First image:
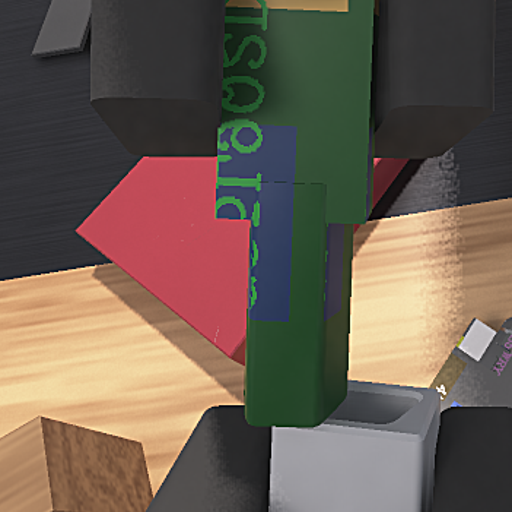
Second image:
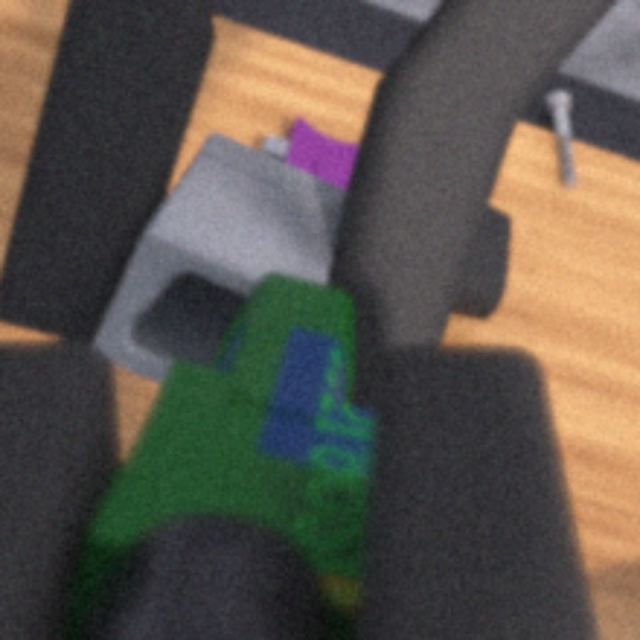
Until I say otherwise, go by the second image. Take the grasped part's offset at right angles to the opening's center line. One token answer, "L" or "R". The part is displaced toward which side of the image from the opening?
R
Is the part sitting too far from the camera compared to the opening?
No
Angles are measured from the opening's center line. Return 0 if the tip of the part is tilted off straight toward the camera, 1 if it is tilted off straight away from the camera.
1
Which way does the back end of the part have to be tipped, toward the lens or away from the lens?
Away from the lens
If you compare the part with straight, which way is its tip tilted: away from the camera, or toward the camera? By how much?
Away from the camera, 2 degrees
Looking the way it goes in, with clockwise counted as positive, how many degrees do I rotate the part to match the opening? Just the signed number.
+9
